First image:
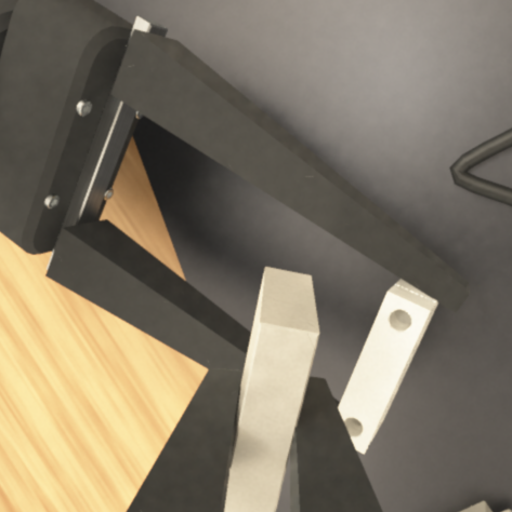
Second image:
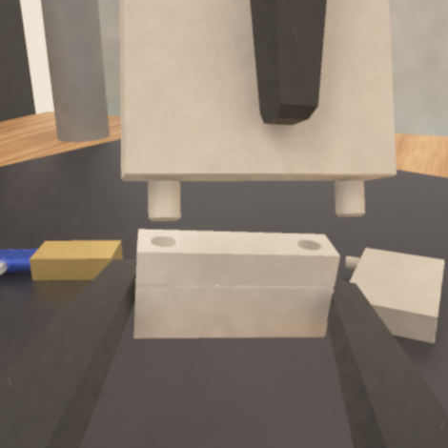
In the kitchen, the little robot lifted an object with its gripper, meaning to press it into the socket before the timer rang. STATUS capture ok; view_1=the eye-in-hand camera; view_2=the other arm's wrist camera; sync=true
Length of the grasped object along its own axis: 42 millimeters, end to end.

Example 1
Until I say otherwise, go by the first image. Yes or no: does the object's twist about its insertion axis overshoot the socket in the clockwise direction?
No

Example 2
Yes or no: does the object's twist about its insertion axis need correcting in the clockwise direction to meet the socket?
Yes

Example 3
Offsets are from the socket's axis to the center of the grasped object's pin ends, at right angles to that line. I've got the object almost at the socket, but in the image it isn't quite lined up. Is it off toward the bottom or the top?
top

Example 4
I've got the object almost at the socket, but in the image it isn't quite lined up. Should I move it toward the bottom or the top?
bottom

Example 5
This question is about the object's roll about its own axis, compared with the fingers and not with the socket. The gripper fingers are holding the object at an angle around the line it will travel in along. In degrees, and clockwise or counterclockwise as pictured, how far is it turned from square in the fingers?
6 degrees, clockwise

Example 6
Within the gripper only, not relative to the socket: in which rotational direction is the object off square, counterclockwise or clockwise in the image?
Clockwise

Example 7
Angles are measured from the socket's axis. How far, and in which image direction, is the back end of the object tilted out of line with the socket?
24° to the right

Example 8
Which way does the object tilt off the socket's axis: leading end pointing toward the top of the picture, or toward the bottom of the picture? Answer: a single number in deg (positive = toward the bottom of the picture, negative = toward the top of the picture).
-5

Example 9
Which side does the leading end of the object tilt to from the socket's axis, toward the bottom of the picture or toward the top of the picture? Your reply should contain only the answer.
Up

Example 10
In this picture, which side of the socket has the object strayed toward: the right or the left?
It has strayed toward the left.

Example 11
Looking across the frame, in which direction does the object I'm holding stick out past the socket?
To the left.
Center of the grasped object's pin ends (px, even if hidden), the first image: (268, 350)
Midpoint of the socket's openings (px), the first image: (375, 376)
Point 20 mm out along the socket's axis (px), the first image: (354, 405)
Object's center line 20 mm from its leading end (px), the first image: (266, 388)
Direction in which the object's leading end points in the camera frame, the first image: [0.00, -0.33, 0.95]
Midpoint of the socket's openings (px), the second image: (238, 242)
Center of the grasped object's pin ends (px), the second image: (262, 218)
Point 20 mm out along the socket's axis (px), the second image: (246, 164)
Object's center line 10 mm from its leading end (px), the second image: (261, 164)
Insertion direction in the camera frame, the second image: [-0.10, 0.94, 0.34]
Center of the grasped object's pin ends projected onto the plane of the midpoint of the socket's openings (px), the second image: (252, 301)
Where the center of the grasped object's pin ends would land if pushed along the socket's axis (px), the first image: (294, 330)

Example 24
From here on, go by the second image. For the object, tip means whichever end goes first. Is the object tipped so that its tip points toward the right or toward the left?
Its tip points toward the right.

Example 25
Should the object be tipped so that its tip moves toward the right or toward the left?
Its tip should move toward the left.

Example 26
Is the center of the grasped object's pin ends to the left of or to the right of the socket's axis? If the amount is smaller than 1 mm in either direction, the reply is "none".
Right

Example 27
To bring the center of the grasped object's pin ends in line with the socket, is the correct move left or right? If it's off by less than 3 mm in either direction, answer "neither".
Left
